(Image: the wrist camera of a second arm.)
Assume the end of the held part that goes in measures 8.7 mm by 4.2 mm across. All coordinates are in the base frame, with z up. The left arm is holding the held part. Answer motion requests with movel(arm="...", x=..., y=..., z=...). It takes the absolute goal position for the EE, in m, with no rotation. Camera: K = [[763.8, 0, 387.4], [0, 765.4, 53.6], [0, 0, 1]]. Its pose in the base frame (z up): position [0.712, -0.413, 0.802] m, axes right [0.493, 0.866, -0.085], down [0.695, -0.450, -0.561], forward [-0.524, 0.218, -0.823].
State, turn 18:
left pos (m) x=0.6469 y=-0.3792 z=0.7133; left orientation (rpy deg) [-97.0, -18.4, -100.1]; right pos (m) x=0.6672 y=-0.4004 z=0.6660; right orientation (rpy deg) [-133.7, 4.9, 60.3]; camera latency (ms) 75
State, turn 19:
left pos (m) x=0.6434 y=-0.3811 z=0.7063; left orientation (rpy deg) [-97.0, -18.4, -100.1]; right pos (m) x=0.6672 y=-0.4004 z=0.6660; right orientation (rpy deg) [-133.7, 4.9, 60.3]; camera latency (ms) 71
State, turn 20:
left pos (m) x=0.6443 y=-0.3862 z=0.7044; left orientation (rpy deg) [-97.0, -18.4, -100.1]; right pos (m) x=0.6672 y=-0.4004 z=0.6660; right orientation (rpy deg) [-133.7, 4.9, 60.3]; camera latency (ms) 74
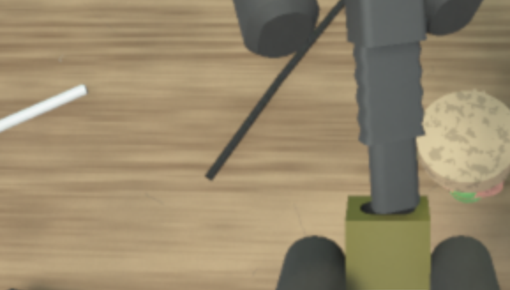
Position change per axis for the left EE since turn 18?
x=-0.0026 y=-0.0070 z=-0.0089
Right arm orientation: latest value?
[-133.7, 4.9, 60.3]
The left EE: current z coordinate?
0.7044
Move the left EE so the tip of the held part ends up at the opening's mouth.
movel(arm="left", x=0.6428, y=-0.3872, z=0.7022)
